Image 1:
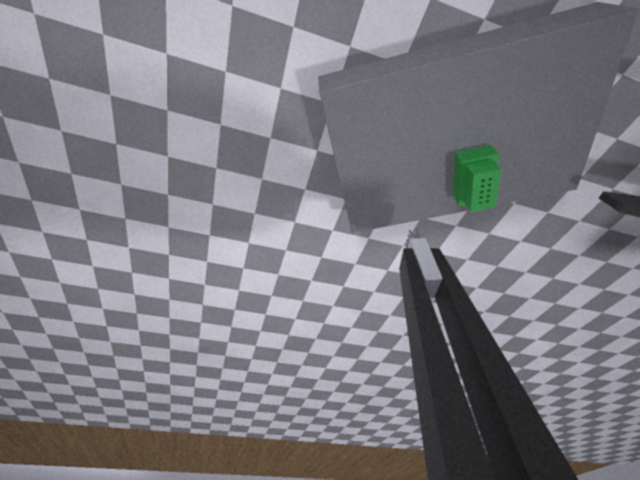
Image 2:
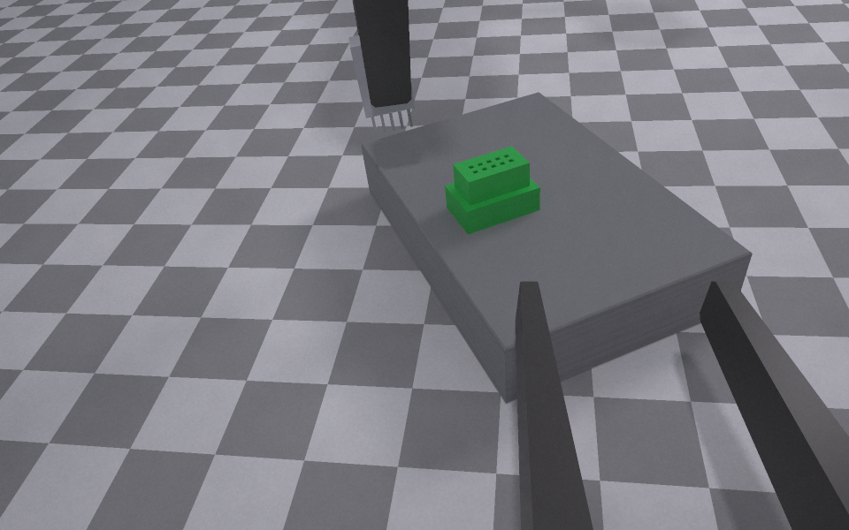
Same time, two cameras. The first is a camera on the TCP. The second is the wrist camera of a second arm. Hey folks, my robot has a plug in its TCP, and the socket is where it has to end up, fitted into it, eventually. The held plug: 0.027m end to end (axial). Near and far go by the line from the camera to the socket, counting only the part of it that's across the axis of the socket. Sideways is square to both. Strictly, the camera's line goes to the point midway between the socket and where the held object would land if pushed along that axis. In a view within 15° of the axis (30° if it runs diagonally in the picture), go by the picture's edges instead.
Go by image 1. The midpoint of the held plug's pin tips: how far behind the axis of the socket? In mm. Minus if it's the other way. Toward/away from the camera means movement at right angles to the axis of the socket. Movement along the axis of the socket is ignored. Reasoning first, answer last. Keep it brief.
Image 1: leading end at [410, 239], socket at [485, 191]
Image 2: leading end at [393, 127], socket at [491, 163]
Let g be the gap along the axis, d the offset away from image 1's camera, and s the offset to the right in image 1
s ≈ -32.8 mm
In image 1 it looks 0.2 mm out along the axis: 0.68 g + 0.73 d + 0.13 s = 0.2
In image 2 it looks 11.5 mm out along the axis: 0.84 g - 0.39 d - 0.37 s = 11.5
Solving: g = 1.5 mm, d = 4.8 mm
=> 4.8
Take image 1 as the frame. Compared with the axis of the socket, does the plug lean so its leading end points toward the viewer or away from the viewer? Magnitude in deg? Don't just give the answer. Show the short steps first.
If it were straight, the plug would be seen about 44° from end-on
It's seen about 47° from end-on
Its back end leans 47 - 44 = 3° away from the viewer, so its leading end points toward the viewer
=> 3° toward
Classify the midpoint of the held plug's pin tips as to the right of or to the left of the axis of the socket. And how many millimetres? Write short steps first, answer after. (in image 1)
Leading end at [410, 239], socket at [485, 191]
Gap along the axis ≈ 1.4 mm
Pushed straight in, it lands at [409, 237]
Its miss has a component of 88.2 px to the left
Scale that way ≈ 2.69 px/mm
Offset = 88.2 / 2.69 = 32.8 mm
=> 32.8 mm left
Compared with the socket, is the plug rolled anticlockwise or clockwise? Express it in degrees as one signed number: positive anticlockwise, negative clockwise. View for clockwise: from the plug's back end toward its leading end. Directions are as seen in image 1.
-13
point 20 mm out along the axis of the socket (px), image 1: [510, 225]
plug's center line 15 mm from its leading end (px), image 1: [420, 266]
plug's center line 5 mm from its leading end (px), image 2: [390, 111]
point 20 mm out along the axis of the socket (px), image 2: [488, 91]
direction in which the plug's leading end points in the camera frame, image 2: [0.14, 0.72, 0.68]
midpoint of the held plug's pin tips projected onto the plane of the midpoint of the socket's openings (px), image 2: [393, 131]
